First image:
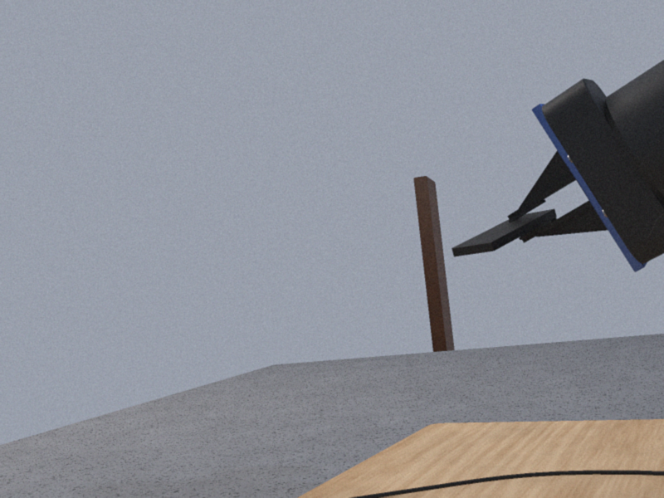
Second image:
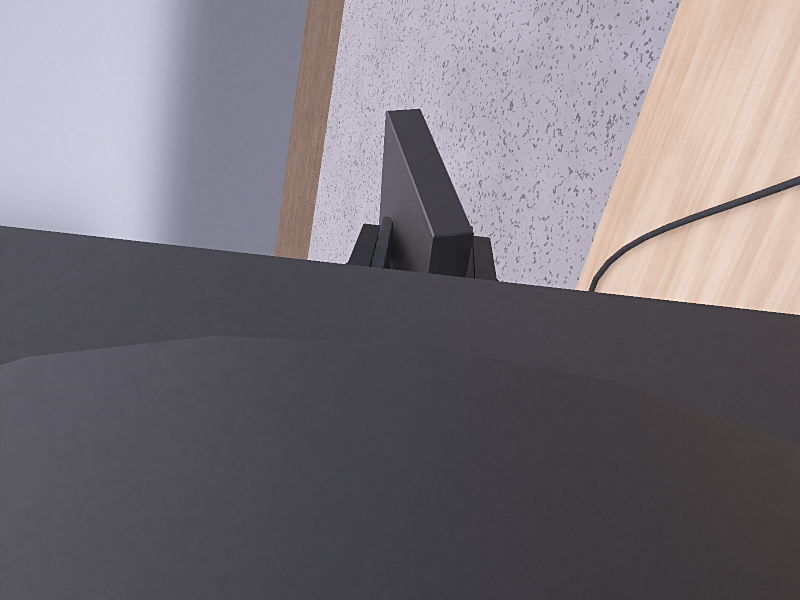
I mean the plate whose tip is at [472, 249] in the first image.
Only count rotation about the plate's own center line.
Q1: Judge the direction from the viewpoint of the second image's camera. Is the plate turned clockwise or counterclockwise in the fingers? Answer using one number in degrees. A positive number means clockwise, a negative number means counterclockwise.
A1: -19
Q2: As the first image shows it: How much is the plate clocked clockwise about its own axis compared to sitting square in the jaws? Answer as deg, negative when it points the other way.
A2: +19
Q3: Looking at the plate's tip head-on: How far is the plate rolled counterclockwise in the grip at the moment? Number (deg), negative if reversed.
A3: -19
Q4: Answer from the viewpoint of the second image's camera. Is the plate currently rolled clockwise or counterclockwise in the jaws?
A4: counterclockwise
